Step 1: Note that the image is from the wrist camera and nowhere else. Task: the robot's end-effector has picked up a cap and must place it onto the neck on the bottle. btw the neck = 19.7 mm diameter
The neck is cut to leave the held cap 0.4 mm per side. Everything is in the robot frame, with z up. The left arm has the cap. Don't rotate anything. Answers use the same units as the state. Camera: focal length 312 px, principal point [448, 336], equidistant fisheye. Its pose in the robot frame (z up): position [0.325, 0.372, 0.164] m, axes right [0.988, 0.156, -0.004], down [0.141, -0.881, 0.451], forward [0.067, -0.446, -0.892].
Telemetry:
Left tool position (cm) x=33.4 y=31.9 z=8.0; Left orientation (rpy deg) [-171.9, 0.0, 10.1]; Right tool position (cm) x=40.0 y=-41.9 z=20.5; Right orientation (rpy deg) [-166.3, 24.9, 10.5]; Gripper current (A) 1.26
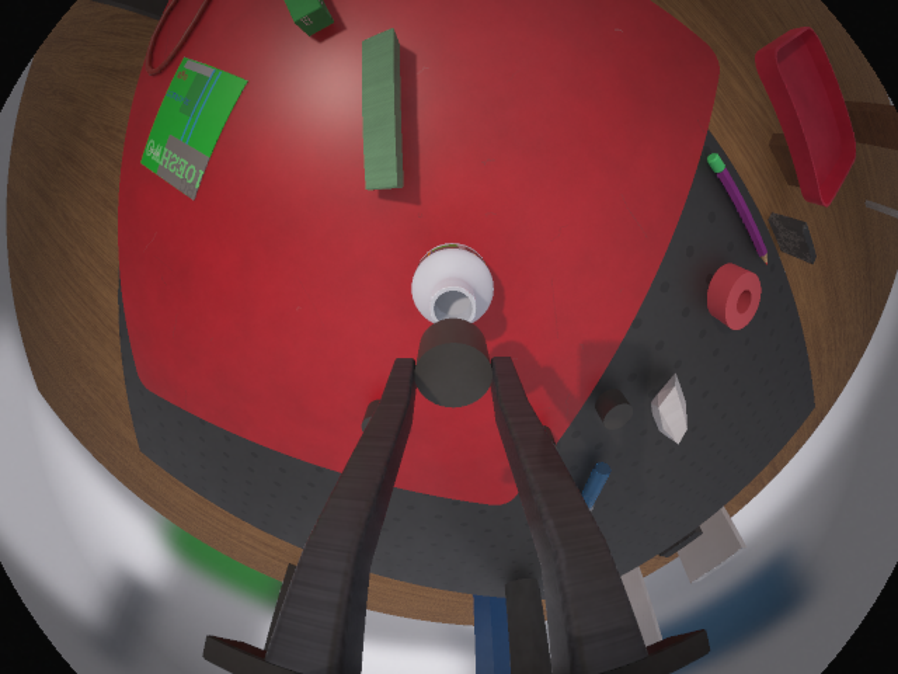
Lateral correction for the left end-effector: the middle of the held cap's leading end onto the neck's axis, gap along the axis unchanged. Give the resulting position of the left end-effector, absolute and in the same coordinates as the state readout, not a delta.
x=33.3 y=32.4 z=8.0
